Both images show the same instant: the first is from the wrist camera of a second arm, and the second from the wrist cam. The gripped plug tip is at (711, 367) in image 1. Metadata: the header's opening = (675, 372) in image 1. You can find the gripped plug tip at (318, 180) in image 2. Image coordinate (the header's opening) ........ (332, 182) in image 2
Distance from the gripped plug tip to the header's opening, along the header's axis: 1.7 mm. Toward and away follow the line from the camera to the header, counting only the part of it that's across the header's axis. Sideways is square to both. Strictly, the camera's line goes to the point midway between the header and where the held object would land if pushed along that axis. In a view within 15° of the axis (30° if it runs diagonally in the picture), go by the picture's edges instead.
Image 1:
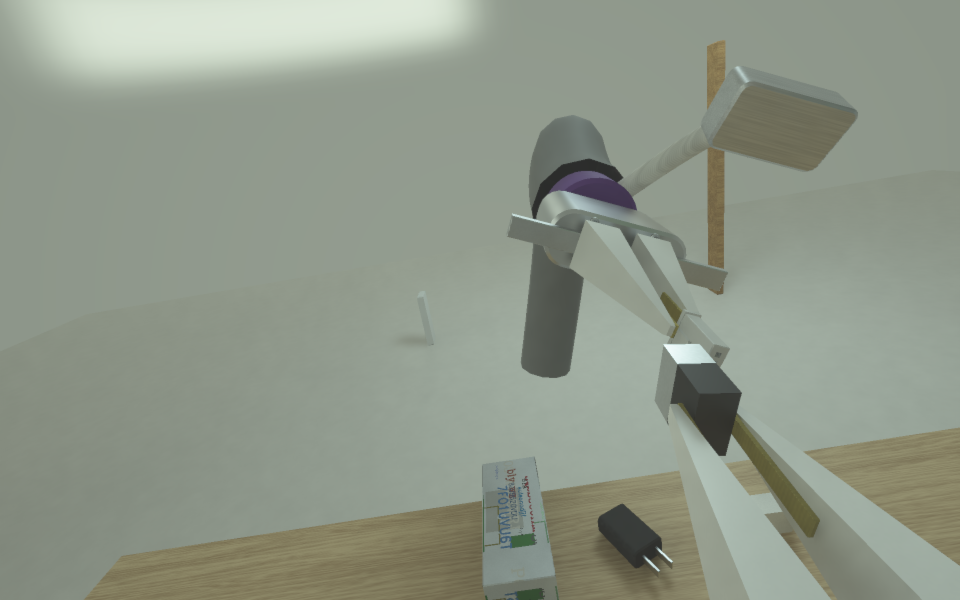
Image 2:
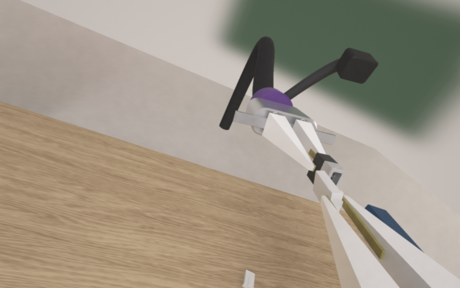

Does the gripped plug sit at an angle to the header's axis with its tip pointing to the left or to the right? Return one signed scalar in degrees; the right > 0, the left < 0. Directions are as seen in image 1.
-0.3
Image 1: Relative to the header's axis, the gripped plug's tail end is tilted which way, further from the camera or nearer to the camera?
further
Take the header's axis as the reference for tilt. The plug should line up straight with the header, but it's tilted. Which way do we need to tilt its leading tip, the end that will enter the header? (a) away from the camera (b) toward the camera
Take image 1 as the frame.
a
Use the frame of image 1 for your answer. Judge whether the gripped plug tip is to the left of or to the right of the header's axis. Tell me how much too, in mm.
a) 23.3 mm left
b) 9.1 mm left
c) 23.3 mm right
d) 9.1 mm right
d
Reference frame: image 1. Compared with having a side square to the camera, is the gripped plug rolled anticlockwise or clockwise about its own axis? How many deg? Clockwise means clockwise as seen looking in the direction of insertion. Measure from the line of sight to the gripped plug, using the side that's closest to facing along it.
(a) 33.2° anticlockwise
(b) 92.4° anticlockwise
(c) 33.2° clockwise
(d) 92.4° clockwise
c
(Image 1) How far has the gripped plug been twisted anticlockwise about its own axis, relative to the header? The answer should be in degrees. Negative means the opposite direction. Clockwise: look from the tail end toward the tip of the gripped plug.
15.6
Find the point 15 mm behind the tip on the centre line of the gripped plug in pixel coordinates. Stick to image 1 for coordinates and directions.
(691, 343)
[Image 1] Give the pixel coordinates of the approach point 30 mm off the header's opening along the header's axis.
(643, 325)
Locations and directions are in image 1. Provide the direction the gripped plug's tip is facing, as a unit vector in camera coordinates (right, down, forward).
[-0.02, 0.39, -0.92]
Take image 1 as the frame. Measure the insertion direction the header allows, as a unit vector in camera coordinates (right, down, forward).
[0.01, 0.41, -0.91]
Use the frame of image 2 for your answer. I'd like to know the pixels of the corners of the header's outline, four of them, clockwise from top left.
(333, 171), (342, 173), (332, 193), (323, 191)
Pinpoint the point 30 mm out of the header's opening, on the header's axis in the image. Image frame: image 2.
(360, 214)
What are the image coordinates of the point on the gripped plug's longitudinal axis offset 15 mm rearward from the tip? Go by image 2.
(328, 195)
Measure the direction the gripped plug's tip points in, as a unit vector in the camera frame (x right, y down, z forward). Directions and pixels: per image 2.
[-0.02, -0.41, 0.91]
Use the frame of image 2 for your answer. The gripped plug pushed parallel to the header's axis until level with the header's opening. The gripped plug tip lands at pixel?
(317, 179)
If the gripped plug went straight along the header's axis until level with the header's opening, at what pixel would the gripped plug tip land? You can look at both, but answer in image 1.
(714, 370)
